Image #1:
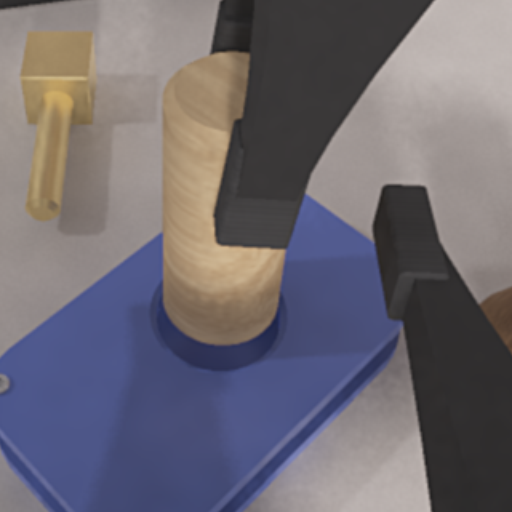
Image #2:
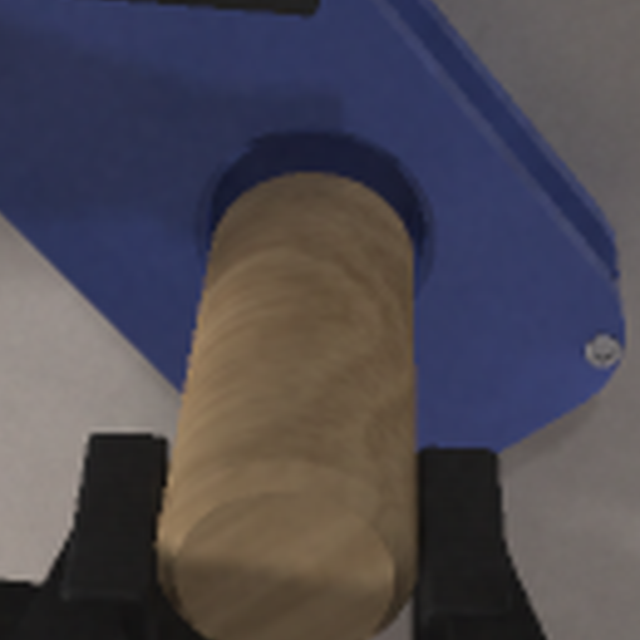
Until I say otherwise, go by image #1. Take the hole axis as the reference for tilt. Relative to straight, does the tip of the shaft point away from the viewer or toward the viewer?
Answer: toward
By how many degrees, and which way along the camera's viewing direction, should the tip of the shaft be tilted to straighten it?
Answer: 3° away from the camera
